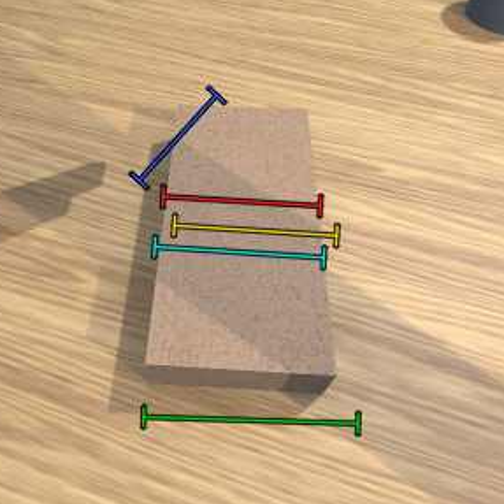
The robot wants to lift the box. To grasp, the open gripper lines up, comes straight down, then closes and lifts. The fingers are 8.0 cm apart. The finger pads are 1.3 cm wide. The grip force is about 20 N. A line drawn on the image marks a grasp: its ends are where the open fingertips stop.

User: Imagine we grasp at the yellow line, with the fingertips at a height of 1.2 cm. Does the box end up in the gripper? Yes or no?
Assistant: No
